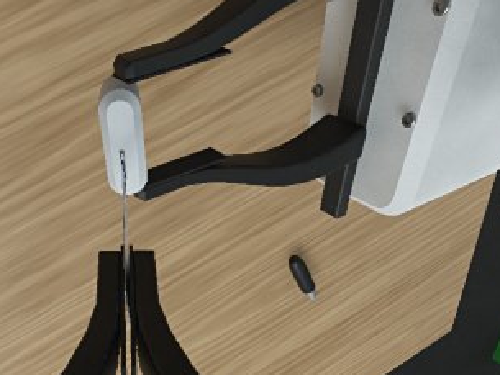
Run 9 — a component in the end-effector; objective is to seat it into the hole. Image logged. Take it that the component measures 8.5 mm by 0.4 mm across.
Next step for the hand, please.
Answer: It's lined up and straight, so slide it straight in.
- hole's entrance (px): (123, 165)
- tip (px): (123, 167)
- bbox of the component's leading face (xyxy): [121, 153, 126, 180]
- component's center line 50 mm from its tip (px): (126, 278)
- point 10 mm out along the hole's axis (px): (123, 181)
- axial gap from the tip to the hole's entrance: 0.2 cm
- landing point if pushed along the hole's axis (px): (123, 164)
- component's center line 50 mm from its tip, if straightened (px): (126, 278)
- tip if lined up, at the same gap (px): (123, 167)
